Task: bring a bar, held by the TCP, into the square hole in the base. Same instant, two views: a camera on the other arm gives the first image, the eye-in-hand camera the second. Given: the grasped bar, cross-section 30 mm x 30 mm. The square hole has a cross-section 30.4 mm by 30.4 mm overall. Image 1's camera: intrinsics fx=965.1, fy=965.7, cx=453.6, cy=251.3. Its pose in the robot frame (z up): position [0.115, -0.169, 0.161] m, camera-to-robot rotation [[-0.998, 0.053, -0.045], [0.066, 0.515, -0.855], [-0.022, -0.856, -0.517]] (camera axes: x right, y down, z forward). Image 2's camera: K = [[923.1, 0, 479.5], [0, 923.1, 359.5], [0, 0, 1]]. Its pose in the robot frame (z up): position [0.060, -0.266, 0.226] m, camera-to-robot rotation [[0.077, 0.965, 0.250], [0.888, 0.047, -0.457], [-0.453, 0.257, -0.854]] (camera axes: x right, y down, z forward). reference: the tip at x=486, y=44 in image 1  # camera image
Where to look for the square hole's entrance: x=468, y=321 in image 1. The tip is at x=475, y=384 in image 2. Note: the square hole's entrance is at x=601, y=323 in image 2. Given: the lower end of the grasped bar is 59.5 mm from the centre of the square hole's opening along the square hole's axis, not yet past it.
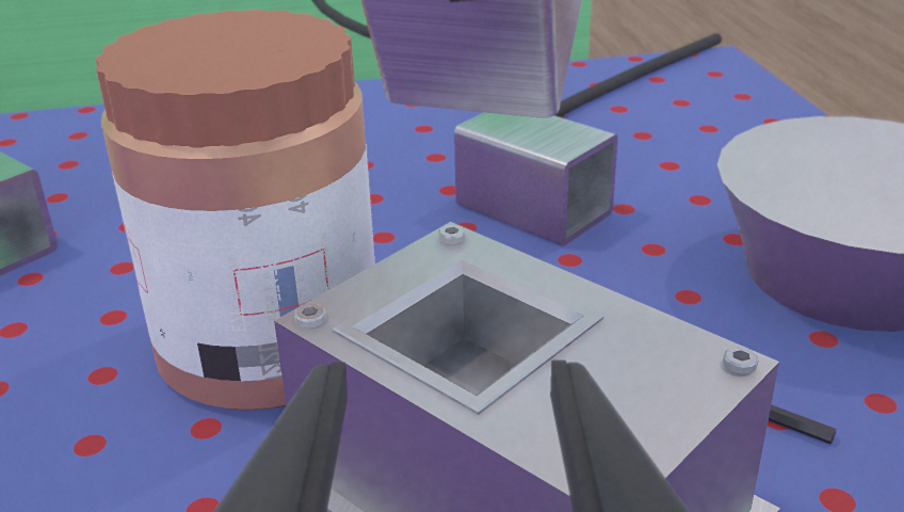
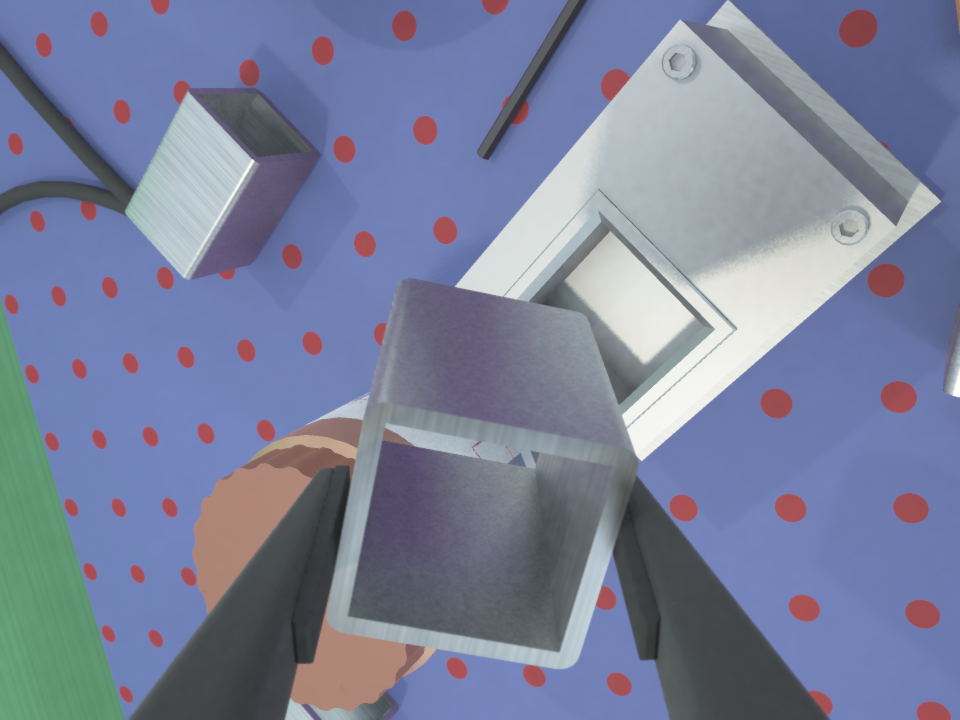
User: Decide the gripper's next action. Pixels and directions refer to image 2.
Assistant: Tilt the bar's tail end 27 deg left and 5 deg up in the image, pivoting on its tip. Roll it 28 deg clockwise, as seen from its tail end. Shift the bar 4.0 mm down in the image. Then push it straight in.

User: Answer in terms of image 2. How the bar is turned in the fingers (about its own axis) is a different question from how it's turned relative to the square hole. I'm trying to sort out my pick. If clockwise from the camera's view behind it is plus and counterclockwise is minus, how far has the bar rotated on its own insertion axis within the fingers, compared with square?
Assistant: 12°

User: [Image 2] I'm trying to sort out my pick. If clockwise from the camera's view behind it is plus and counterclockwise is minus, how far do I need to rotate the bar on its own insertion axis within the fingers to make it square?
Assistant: -12°
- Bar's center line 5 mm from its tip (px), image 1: x=483, y=24
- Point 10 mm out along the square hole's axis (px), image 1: x=467, y=280
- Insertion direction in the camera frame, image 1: [0.02, 0.86, 0.52]
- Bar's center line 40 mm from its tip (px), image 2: x=477, y=520
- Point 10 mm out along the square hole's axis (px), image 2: x=584, y=334
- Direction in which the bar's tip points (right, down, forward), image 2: [-0.01, -0.37, 0.93]
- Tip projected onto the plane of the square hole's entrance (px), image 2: x=603, y=305
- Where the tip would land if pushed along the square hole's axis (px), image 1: x=487, y=322

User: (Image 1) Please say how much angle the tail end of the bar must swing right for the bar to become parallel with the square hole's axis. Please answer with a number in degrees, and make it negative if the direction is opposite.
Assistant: +5

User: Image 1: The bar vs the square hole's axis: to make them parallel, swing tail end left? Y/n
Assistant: No

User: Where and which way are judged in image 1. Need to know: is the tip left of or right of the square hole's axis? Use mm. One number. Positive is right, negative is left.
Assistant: +4.0

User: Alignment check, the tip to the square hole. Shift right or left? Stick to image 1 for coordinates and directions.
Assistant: Left
